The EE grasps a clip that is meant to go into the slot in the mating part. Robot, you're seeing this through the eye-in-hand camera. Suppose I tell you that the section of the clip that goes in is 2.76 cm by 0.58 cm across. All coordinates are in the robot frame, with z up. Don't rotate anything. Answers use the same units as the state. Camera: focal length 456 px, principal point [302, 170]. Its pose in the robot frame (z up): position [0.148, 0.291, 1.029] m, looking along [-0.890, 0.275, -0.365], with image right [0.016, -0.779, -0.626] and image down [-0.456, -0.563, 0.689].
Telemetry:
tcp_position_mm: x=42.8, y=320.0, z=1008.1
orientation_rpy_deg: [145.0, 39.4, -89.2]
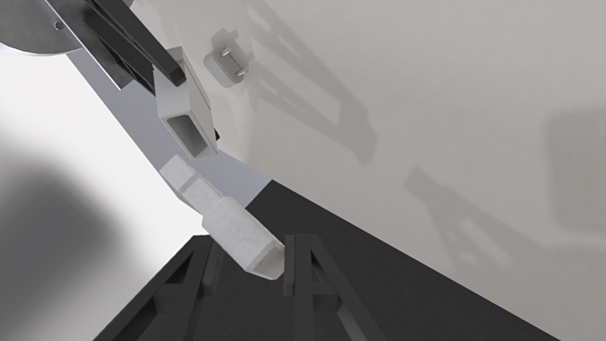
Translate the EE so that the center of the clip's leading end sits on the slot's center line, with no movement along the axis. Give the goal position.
x=17.6, y=321.5, z=1007.8
